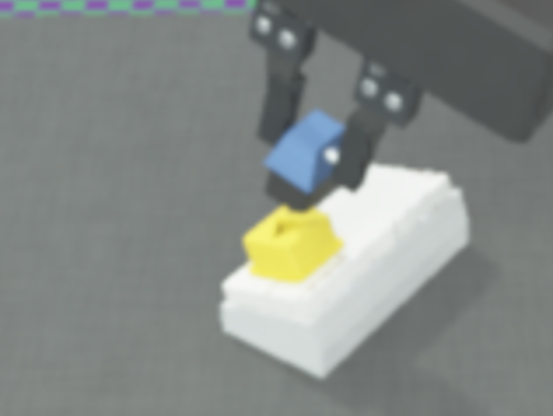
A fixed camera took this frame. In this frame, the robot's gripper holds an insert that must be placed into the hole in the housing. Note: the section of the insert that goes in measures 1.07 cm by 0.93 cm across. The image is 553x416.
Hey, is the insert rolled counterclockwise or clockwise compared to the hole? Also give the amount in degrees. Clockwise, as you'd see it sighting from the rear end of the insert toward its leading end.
Hard to tell from this view: probably between 6° clockwise and 40° counterclockwise. A closer look or another angle would help.
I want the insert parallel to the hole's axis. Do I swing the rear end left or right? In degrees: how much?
21° left
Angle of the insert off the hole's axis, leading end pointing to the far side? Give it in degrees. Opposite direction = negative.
25
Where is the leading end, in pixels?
(296,206)
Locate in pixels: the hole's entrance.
(286,226)
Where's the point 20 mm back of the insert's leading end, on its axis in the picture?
(308,162)
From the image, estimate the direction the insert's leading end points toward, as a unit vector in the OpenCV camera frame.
[-0.28, 0.66, 0.70]
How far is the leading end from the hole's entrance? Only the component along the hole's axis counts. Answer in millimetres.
4.8 mm
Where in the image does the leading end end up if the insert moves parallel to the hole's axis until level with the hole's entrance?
(301,220)
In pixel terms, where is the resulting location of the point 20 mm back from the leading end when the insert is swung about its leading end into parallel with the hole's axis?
(278,150)
